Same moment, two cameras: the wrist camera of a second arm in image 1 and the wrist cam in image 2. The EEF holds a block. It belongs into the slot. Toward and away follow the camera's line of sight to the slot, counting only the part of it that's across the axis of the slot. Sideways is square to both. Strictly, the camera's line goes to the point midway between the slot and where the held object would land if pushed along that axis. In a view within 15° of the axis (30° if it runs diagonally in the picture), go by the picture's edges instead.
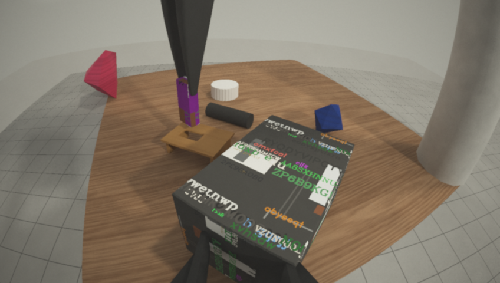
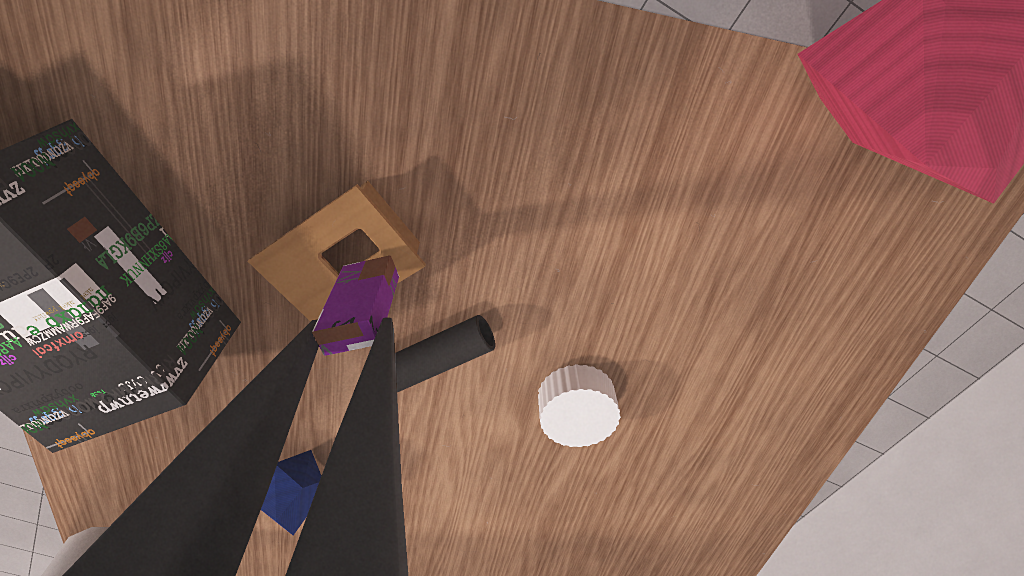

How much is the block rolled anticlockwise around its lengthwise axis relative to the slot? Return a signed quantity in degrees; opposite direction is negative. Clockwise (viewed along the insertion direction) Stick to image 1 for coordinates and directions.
-20

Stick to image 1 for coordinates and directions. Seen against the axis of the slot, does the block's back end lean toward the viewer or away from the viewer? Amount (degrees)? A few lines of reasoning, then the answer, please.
Leading end at (189, 122)
30 mm back along its center line: (187, 89)
If it were straight, that would be at (187, 89)
The difference has a component of 0.0 px toward the viewer
At about 0.46 px/mm, that's 0.0 / 0.46 = 0.0 mm
Its back end leans asin(0.0 / 30) = 0° that way
Answer: 0°

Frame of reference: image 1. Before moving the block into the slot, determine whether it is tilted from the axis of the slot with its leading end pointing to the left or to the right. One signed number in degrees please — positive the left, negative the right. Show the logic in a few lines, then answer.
Leading end at (189, 122)
30 mm back along its center line: (187, 89)
If it were straight, that would be at (187, 89)
The difference has a component of 0.0 px to the right
At about 1.24 px/mm, that's 0.0 / 1.24 = 0.0 mm
Its back end leans asin(0.0 / 30) = 0° that way
Answer: 0

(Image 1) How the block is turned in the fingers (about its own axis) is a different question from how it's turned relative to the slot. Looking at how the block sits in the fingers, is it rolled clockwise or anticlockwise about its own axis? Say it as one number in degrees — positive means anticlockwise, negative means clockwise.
12

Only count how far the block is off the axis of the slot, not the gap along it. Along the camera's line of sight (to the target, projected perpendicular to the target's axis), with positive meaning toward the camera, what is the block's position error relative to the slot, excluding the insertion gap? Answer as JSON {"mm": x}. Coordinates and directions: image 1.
{"mm": -9.2}

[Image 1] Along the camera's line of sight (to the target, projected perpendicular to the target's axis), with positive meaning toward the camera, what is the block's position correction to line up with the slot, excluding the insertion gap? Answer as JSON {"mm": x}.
{"mm": 9.2}

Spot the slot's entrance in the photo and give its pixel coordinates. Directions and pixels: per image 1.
(190, 134)

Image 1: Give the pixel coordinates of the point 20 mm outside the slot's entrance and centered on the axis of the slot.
(188, 113)

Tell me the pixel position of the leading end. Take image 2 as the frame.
(371, 271)

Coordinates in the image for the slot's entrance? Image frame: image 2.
(349, 253)

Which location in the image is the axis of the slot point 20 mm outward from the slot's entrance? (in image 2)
(335, 283)

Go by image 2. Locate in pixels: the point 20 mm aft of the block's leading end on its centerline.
(359, 303)

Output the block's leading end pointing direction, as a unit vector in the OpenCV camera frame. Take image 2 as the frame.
[-0.01, -0.53, 0.85]

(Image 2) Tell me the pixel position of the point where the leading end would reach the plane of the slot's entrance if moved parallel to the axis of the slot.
(375, 261)

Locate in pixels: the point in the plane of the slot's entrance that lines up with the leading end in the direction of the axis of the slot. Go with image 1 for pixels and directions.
(190, 128)
